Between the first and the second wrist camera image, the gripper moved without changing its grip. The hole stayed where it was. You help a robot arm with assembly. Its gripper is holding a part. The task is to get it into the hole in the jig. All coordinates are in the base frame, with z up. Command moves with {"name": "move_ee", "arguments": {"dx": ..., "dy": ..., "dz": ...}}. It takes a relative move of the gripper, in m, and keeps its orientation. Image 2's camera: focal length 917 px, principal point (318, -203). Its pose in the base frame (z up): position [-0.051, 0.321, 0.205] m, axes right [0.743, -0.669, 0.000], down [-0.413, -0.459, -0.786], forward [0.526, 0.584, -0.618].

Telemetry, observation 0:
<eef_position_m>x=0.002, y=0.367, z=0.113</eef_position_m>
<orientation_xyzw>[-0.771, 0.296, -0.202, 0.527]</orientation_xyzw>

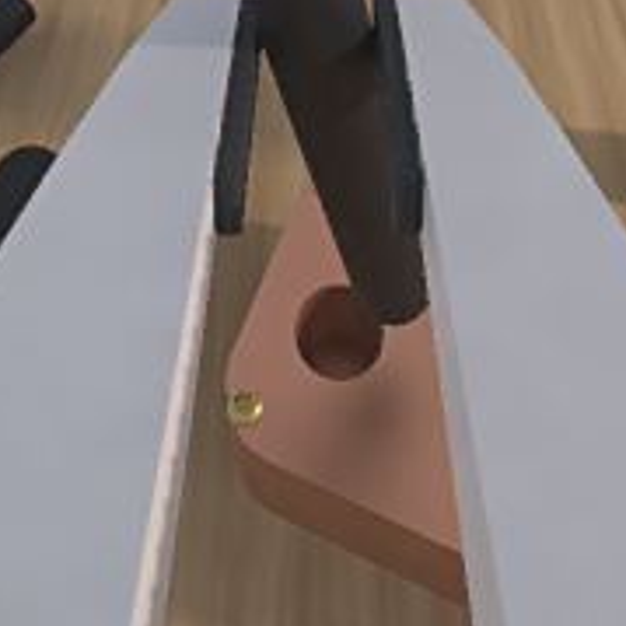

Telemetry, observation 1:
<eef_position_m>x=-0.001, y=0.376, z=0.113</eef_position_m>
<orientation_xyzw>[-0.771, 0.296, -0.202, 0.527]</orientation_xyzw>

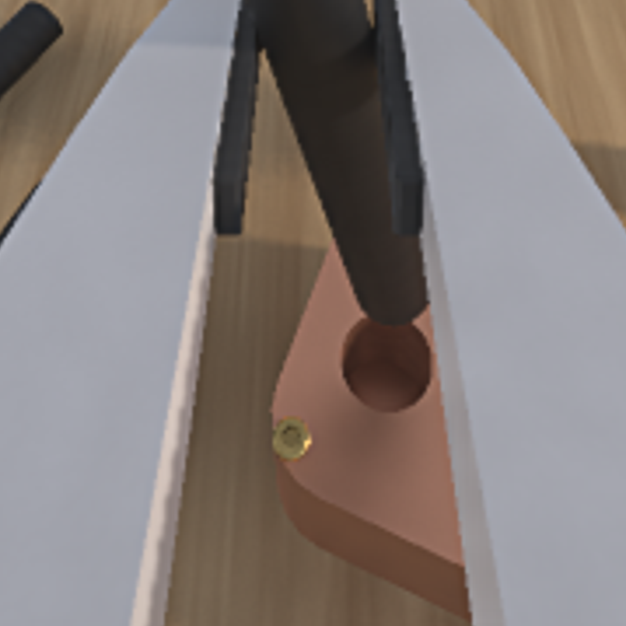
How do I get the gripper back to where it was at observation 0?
{"name": "move_ee", "arguments": {"dx": 0.003, "dy": -0.009, "dz": 0.000}}

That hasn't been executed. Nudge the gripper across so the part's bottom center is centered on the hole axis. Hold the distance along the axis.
{"name": "move_ee", "arguments": {"dx": -0.001, "dy": -0.001, "dz": 0.000}}

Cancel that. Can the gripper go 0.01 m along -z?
{"name": "move_ee", "arguments": {"dx": 0.000, "dy": 0.000, "dz": -0.010}}
